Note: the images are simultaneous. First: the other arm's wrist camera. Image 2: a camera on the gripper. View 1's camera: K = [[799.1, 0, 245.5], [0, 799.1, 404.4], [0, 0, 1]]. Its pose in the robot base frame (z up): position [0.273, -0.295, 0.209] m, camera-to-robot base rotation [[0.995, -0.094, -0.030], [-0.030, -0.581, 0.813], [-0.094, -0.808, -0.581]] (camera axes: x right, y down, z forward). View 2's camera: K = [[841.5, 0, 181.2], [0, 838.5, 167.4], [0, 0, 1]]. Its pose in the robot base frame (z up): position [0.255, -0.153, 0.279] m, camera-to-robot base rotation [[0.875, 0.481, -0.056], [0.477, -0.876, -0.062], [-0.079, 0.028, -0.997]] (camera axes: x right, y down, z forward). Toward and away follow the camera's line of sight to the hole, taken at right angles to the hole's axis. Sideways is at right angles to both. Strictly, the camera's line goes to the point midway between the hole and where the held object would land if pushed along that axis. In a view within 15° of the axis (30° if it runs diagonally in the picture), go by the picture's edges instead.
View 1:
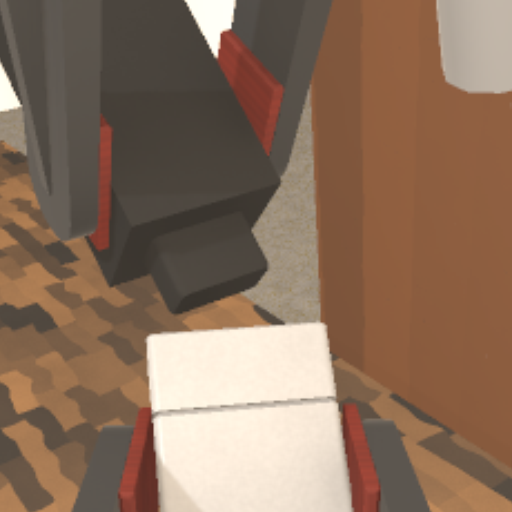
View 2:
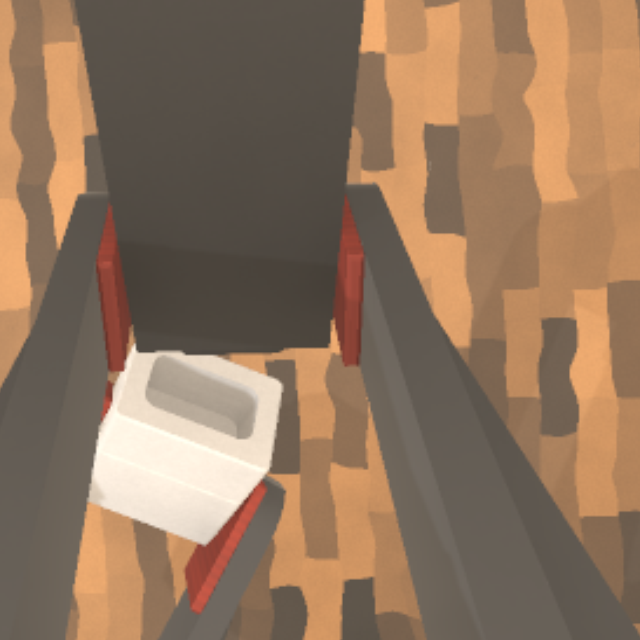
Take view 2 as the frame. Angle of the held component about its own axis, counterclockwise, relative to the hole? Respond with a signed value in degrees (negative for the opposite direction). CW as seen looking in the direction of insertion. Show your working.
Across its tip, its midline runs from [180, 333] to [283, 330]
Matched to the hole, that would run from [181, 324] to [283, 340]
So it's rolled about 13° counterclockwise
Answer: 13
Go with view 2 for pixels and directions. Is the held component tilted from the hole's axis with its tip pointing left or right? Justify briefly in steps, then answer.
Tip at [231, 331]
50 mm back along its center line: [222, 76]
If it were straight, that would be at [377, 90]
The difference has a component of 137.2 px left
At about 8.72 px/mm, that's 137.2 / 8.72 = 15.7 mm
Its rear end leans asin(15.7 / 50) = 18° that way, so its tip points right
Answer: Right
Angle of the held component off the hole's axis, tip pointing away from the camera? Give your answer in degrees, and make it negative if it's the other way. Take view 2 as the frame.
10
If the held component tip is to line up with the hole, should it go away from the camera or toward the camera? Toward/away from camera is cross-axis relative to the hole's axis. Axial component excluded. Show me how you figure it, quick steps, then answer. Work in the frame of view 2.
View 2: tip at [231, 331], hole at [202, 396]
View 1: tip at [221, 291], hole at [232, 349]
Let g be the gap along the axis, d the offset away from view 2's camera, and s the offset to the right in view 2
s ≈ -1.4 mm
In view 2 it looks 10.6 mm out along the axis: 0.58 g + 0.81 d + 0.01 s = 10.6
In view 1 it looks 9.4 mm out along the axis: 0.94 g - 0.35 d + 0.05 s = 9.4
Solving: g = 11.8 mm, d = 4.7 mm
Answer: Toward
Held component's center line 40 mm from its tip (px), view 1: [116, 85]
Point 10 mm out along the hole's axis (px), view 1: [225, 288]
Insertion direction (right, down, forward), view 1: [0.12, 0.95, -0.28]
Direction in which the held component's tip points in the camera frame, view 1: [0.44, 0.89, -0.14]
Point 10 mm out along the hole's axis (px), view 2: [223, 363]
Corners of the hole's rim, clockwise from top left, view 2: [157, 351], [260, 391], [251, 443], [141, 402]
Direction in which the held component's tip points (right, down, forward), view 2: [0.06, 0.72, 0.69]
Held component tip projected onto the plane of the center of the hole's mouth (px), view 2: [207, 371]
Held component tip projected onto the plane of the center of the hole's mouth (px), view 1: [229, 360]
